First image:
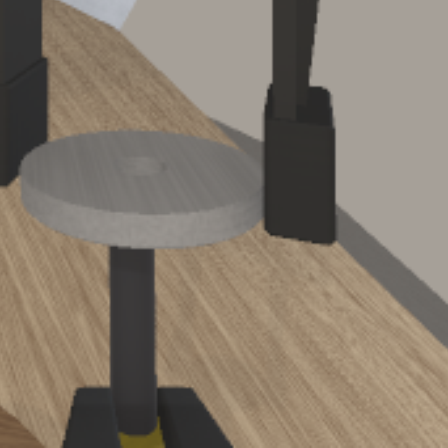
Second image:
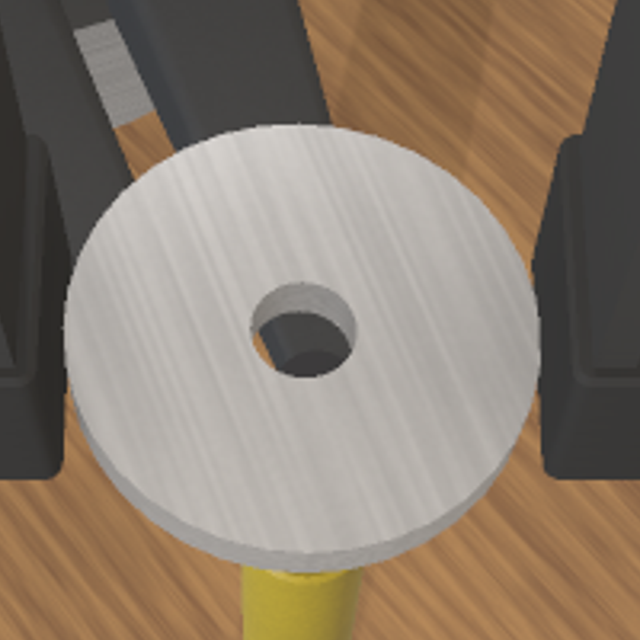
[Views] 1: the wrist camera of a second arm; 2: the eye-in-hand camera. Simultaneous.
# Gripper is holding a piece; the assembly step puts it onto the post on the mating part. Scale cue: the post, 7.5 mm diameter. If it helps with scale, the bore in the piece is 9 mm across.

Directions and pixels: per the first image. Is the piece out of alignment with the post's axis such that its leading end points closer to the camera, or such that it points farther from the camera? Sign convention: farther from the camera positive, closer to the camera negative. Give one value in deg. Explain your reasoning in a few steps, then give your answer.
Leading end at (140, 195)
10 mm back along its center line: (138, 133)
If it were straight, that would be at (139, 133)
The difference has a component of 0.4 px farther from the camera
At about 1.92 px/mm, that's 0.4 / 1.92 = 0.2 mm
Its back end leans asin(0.2 / 10) = 1° that way, so its leading end points closer to the camera
Final answer: -1

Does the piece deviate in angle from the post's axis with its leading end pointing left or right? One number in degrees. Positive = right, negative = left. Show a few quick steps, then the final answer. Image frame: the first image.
Leading end at (140, 195)
10 mm back along its center line: (138, 133)
If it were straight, that would be at (139, 133)
The difference has a component of 1.3 px left
At about 6.02 px/mm, that's 1.3 / 6.02 = 0.2 mm
Its back end leans asin(0.2 / 10) = 1° that way, so its leading end points right
Final answer: 1
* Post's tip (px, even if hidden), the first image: (131, 229)
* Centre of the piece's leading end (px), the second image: (300, 357)
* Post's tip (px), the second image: (317, 387)
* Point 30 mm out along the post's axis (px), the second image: (333, 189)
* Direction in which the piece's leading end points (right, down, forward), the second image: [-0.05, 0.28, 0.96]
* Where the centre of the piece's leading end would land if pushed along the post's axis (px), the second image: (298, 388)
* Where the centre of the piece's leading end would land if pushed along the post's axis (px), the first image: (141, 230)
